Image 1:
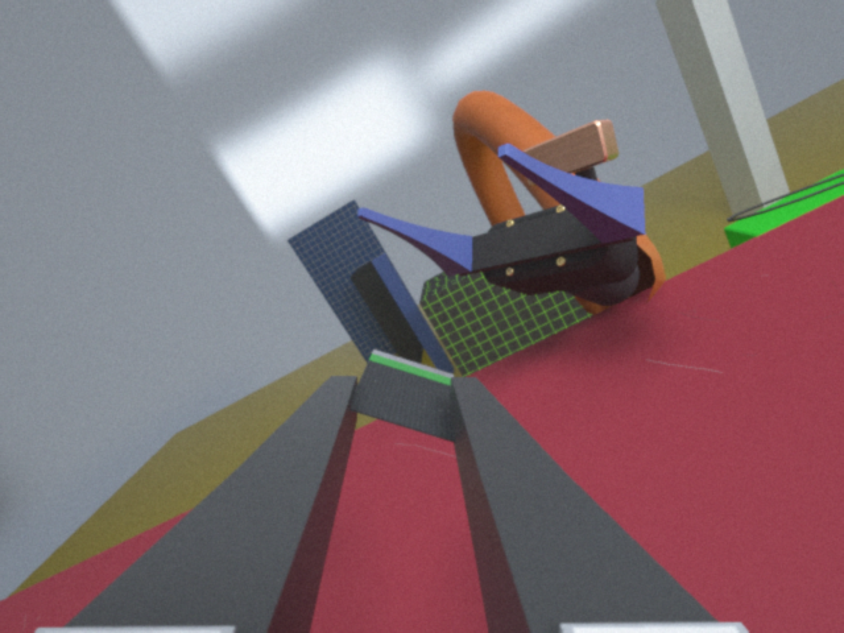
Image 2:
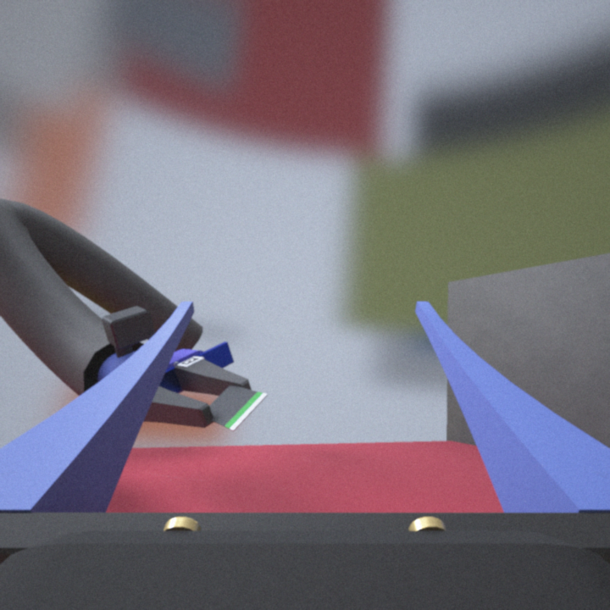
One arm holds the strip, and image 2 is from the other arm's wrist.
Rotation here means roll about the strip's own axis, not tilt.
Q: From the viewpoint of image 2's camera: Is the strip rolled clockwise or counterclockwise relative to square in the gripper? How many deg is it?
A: Counterclockwise, 16°
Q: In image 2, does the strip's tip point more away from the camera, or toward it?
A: Toward
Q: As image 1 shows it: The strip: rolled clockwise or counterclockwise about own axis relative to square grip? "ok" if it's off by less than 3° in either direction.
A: Clockwise
